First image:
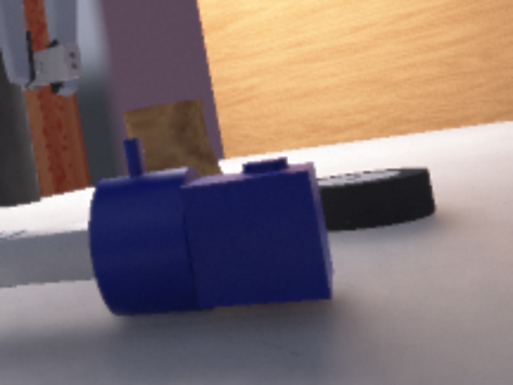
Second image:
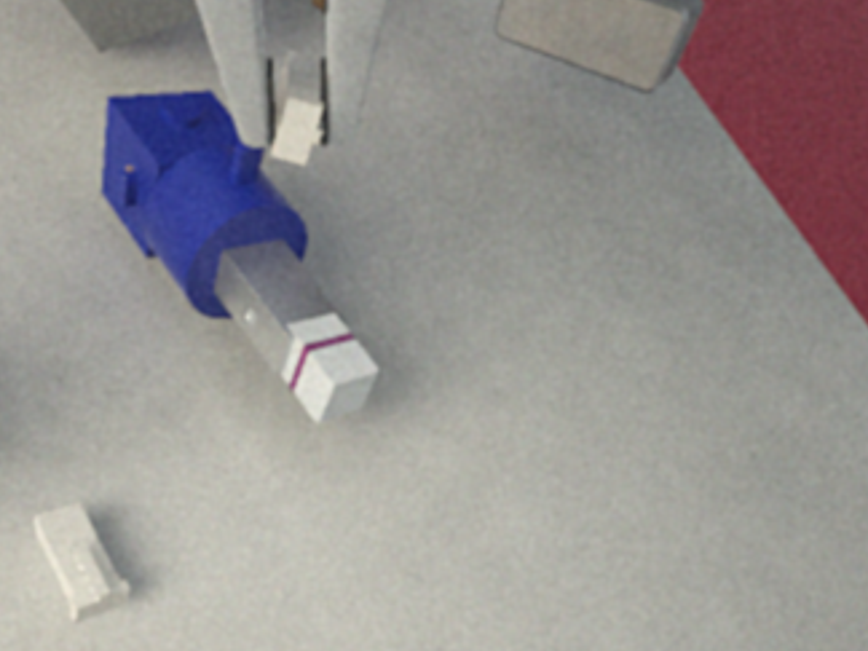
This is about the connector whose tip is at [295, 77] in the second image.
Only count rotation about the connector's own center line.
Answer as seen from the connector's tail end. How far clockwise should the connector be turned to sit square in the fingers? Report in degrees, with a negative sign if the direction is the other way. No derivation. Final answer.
-18.1

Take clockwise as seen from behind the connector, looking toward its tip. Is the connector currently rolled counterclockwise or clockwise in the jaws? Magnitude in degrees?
clockwise, 18.1°
